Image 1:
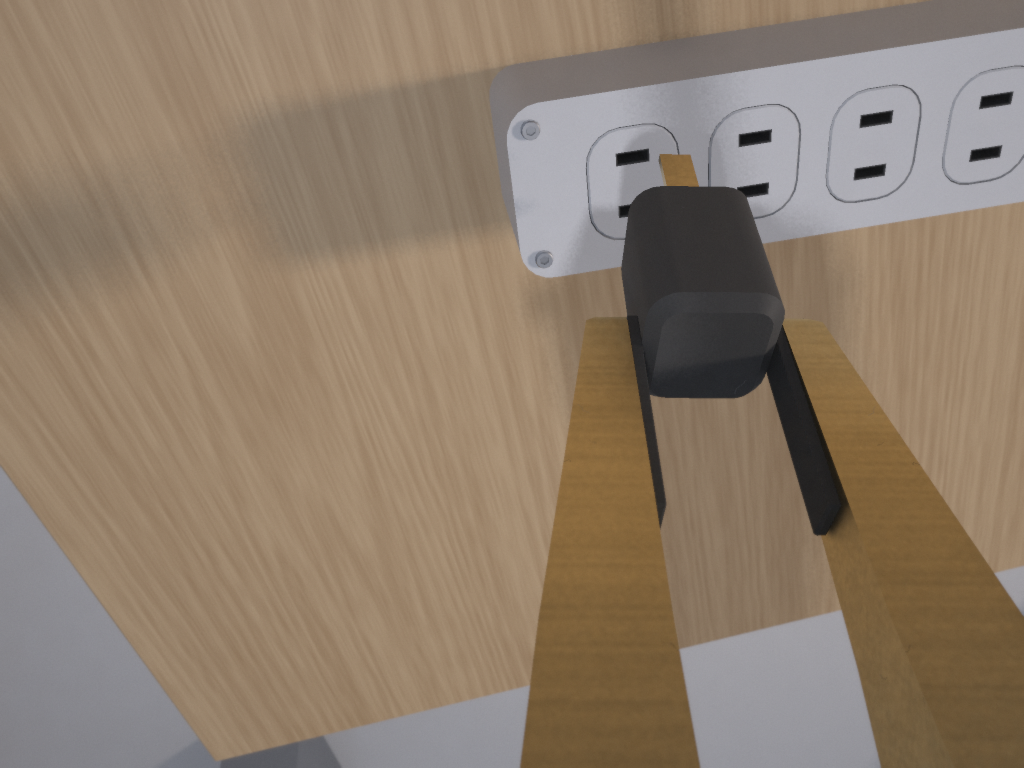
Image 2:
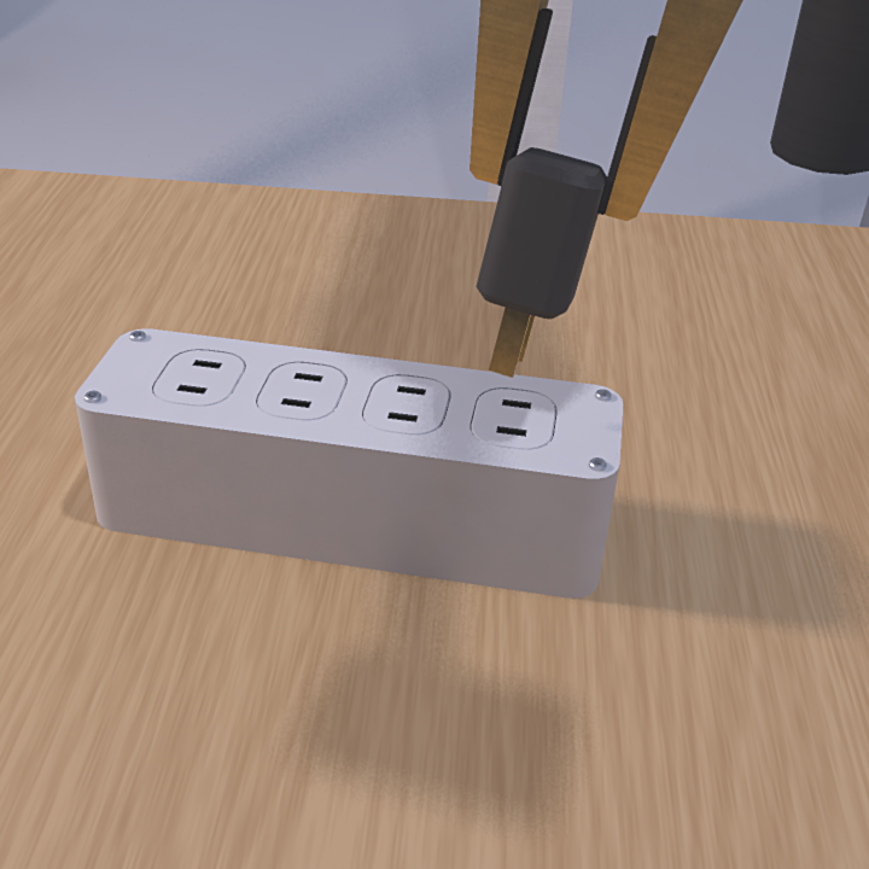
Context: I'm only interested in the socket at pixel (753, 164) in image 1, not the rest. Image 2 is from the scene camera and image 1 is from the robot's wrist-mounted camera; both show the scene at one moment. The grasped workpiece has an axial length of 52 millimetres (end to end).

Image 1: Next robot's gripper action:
Swing the grasped workpiece's back end 7° right and 14° up in the image, pivoting on its leading end. Turn it 7° counterclockwise, as seen from its back end. Shift the grasped workpiece 26.4 mm right and 3.2 mm down in the image. Then push it straight in.
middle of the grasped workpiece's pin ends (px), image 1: (669, 183)
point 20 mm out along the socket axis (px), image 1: (787, 193)
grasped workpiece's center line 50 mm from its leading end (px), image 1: (707, 348)
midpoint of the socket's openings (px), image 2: (407, 403)
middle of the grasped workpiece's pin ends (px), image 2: (505, 366)
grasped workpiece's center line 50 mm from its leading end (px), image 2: (558, 170)
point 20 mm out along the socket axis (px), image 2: (409, 340)
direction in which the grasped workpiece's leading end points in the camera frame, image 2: [-0.22, 0.89, 0.41]
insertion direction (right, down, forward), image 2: [-0.04, 0.80, 0.60]
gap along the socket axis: 19.8 mm
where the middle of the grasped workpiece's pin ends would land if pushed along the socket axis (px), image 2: (499, 429)
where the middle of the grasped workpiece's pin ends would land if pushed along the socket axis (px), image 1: (645, 155)
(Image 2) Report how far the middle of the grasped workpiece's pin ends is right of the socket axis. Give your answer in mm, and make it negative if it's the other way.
24.9
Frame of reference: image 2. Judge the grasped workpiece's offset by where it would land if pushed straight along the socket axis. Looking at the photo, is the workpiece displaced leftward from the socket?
No
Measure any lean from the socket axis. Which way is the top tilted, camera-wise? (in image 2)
Away from the camera.
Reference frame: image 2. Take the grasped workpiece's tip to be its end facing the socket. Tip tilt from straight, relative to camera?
12° toward the camera.
